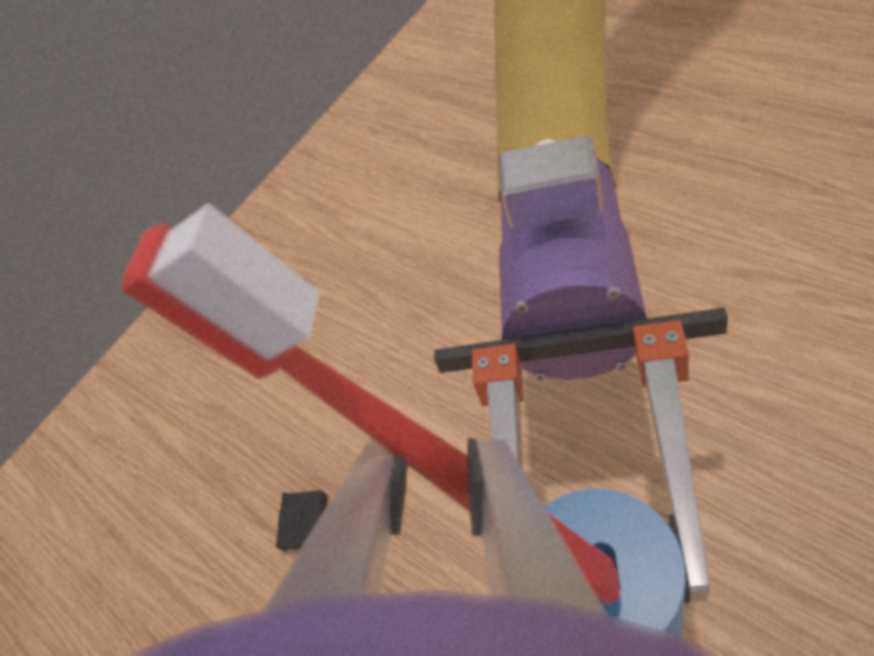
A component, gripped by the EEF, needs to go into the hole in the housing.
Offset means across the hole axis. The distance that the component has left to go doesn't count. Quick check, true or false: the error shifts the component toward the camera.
True
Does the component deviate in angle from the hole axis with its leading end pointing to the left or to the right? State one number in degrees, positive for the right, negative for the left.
22
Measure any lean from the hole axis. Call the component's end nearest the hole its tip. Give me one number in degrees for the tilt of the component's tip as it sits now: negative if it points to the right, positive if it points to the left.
-22°
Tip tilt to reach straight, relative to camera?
6° away from the camera.
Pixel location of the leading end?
(614, 584)
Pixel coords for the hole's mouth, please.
(603, 571)
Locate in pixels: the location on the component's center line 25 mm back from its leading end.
(566, 551)
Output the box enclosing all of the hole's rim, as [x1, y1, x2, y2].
[587, 542, 620, 601]
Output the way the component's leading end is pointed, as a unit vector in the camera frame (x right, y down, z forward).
[0.61, 0.54, 0.58]
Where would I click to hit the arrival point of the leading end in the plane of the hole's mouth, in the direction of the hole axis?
(616, 590)
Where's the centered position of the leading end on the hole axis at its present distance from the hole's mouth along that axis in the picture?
(601, 565)
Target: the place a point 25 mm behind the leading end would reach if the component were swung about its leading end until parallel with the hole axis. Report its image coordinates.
(607, 552)
